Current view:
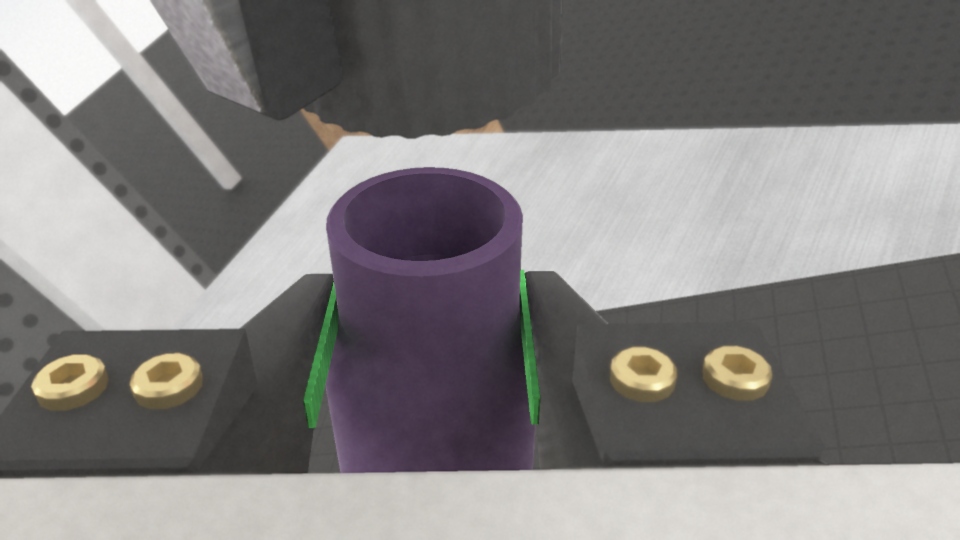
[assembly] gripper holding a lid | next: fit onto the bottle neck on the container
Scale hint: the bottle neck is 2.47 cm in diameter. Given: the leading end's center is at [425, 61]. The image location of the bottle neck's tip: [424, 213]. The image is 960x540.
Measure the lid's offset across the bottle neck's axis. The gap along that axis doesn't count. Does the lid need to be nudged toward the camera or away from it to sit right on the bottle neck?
Toward it

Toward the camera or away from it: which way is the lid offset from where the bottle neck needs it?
Away

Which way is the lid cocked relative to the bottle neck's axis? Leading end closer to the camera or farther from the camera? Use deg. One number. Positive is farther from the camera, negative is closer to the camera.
6.8

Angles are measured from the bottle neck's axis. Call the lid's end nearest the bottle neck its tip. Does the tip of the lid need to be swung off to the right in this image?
No.

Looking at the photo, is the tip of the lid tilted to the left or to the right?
To the right.
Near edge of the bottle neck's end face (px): [427, 269]
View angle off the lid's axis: 61.9°
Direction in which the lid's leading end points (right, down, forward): [0.06, 0.72, 0.69]
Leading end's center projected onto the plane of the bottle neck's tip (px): [431, 201]
